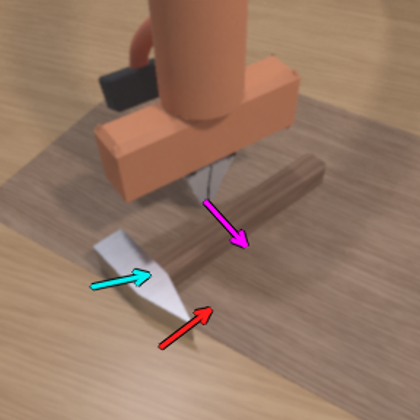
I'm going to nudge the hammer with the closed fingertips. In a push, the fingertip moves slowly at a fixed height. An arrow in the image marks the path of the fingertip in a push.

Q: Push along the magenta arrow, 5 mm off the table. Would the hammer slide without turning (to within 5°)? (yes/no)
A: no
